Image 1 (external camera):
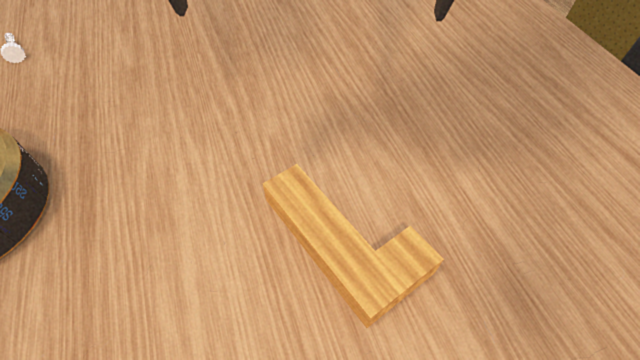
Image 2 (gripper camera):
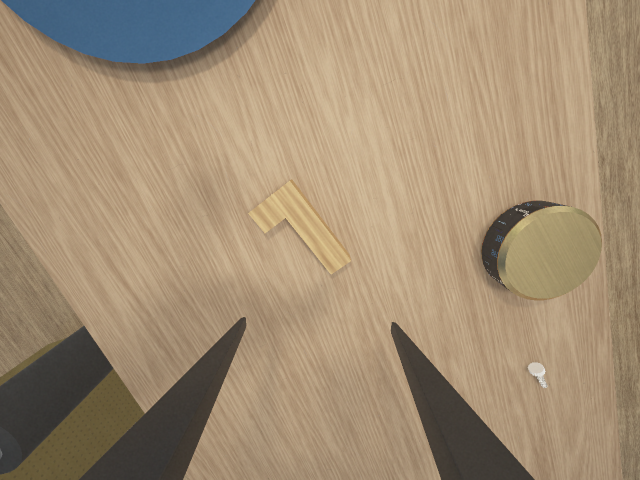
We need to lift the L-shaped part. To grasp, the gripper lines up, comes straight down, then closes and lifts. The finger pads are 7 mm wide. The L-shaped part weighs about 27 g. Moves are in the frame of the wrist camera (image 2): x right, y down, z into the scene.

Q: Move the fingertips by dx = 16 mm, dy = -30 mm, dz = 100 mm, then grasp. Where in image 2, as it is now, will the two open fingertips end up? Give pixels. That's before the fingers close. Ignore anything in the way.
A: [291, 258] and [381, 261]

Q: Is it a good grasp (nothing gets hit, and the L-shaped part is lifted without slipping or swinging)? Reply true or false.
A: false
